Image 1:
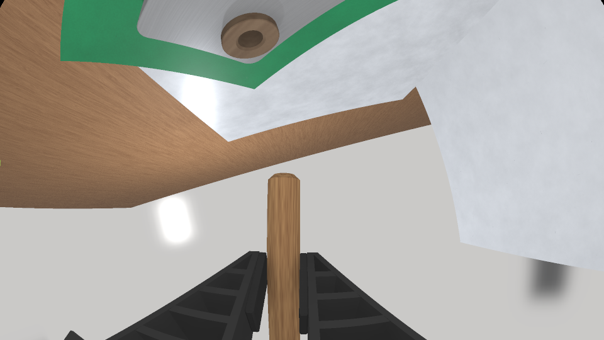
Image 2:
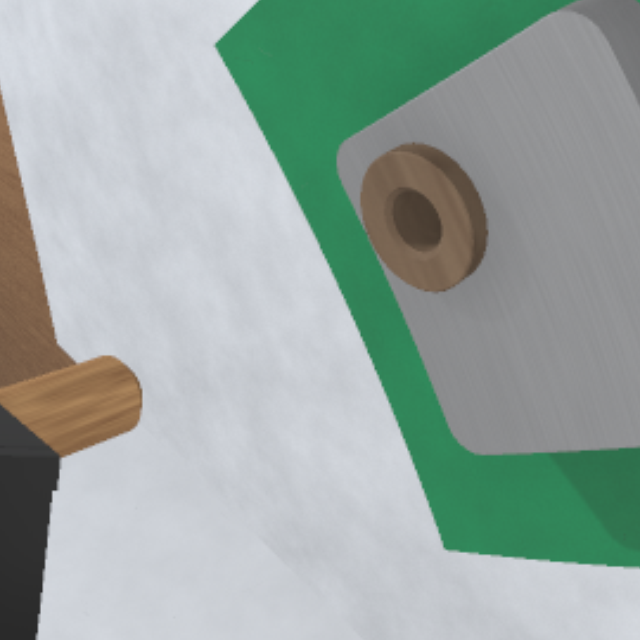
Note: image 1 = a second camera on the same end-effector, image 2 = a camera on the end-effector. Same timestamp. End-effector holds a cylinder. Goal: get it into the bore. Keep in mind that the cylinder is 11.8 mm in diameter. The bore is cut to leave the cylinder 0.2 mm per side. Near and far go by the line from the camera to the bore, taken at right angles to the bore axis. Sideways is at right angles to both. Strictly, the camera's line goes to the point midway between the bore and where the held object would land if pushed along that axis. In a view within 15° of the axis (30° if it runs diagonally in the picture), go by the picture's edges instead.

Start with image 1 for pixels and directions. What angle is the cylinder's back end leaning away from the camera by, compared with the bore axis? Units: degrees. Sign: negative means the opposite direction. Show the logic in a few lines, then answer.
If it were straight, the cylinder would be seen about 83° from end-on
It's seen about 78° from end-on
Its back end leans 83 - 78 = 5° towards the camera, so its leading end points away from the camera
Final answer: -5
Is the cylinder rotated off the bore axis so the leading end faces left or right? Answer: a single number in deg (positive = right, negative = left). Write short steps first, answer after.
Leading end at [284, 175]
50 mm back along its center line: [284, 308]
If it were straight, that would be at [319, 298]
The difference has a component of 36.0 px left
At about 2.64 px/mm, that's 36.0 / 2.64 = 13.6 mm
Its back end leans asin(13.6 / 50) = 16° that way, so its leading end points right
Final answer: +16
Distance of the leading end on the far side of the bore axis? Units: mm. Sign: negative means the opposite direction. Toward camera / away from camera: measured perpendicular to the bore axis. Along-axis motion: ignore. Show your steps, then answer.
Image 1: leading end at [284, 175], bore at [250, 40]
Image 2: leading end at [125, 390], bore at [413, 224]
Let g be the gap along the axis, d the offset away from image 1's camera, and s the offset to the right in image 1
s ≈ -0.1 mm
In image 1 it looks 47.3 mm out along the axis: 0.72 g + 0.69 d = 47.3
In image 2 it looks -0.1 mm across the axis (down is positive): -0.74 d + 0.68 s = -0.1
Solving: g = 65.7 mm, d = 0.0 mm
Final answer: 0.0
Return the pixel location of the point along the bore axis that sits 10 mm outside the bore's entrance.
[254, 55]
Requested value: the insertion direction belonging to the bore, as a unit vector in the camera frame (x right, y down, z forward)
[-0.27, -0.96, 0.10]
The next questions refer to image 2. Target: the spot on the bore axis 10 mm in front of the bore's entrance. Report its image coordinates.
[379, 245]
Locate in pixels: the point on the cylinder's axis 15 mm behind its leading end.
[41, 420]
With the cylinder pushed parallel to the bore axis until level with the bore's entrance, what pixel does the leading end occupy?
[413, 223]
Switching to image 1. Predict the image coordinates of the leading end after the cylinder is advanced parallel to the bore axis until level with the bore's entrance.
[250, 40]
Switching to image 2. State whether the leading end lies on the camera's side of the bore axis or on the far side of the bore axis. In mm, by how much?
camera's side, 0.1 mm
